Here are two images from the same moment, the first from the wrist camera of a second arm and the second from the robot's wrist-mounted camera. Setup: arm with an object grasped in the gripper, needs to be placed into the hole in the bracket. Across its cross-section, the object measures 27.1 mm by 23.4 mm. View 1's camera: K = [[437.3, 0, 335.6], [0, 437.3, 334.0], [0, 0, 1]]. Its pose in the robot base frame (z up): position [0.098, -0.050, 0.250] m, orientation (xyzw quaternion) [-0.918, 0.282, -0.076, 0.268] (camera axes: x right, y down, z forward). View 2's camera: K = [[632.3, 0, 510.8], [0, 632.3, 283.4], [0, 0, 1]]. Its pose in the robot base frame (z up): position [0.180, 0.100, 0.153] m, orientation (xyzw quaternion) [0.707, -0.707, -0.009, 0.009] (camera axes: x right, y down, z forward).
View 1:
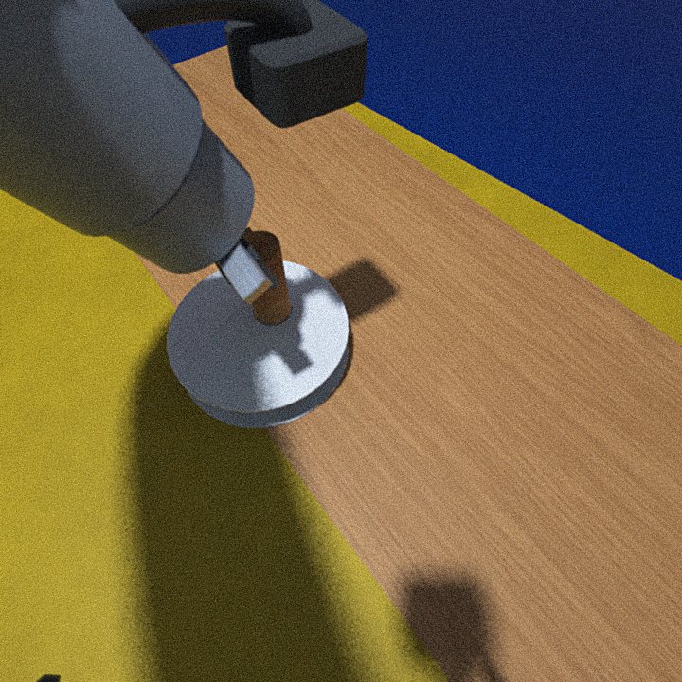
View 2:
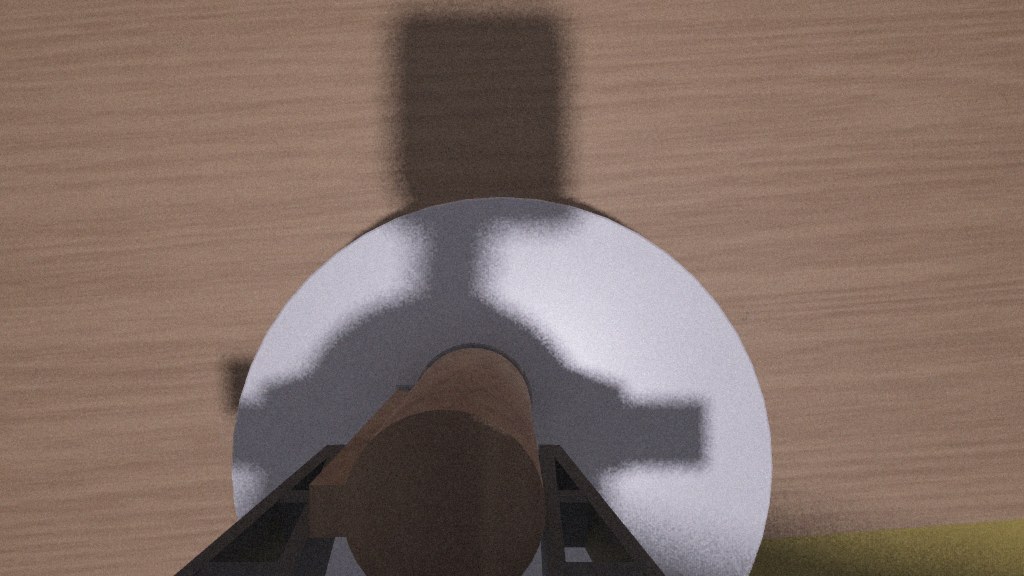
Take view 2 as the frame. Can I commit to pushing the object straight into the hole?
Yes. It's lined up and straight, so slide it straight in.
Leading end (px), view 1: [272, 308]
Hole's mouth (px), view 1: [272, 310]
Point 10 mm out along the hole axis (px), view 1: [270, 300]
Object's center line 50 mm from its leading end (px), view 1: [259, 254]
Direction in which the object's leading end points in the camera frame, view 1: [0.01, 0.53, 0.85]
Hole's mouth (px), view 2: [473, 402]
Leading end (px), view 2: [472, 405]
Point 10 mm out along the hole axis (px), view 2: [470, 413]
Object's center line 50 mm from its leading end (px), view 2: [449, 492]
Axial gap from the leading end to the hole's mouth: 1.8 mm
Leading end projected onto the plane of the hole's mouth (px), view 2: [473, 403]
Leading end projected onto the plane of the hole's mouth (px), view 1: [272, 310]
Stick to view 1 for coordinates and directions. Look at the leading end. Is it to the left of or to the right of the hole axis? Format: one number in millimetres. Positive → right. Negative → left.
-0.1
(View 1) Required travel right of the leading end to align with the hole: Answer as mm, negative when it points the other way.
0.1
